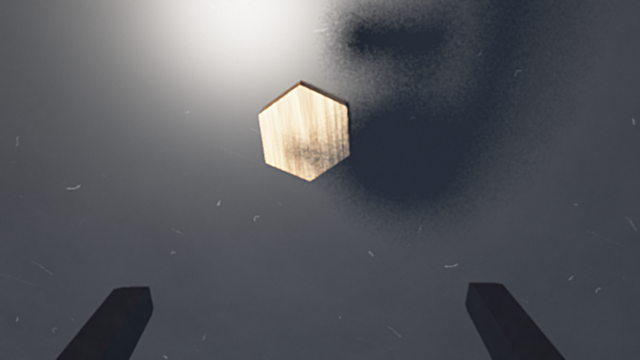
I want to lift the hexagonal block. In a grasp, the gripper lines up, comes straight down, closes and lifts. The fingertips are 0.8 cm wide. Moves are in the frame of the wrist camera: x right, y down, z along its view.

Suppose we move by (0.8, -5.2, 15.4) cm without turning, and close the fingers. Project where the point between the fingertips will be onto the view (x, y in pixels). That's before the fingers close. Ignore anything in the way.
(329, 139)

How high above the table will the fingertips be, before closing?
1.9 cm

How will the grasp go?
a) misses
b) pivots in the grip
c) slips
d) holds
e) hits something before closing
e

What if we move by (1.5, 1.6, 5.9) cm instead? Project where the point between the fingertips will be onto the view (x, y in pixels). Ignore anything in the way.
(354, 290)

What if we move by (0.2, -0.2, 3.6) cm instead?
(319, 255)

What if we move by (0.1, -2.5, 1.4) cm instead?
(316, 185)
